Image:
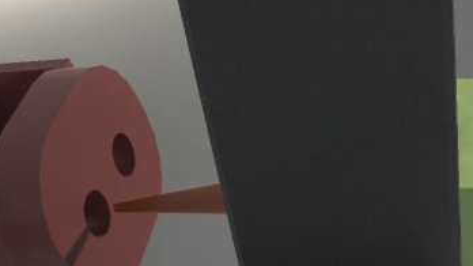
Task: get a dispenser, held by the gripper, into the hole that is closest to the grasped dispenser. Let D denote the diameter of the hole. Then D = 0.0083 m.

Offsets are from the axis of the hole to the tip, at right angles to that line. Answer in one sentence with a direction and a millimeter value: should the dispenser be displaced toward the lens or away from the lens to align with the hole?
It should be displaced 1.0 mm toward the lens.

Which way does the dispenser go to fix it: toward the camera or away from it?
Toward the camera, 1.0 mm.

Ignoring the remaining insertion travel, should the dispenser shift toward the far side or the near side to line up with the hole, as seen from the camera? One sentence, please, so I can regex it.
It should shift toward the near side.

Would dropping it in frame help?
Yes

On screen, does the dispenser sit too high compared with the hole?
Yes
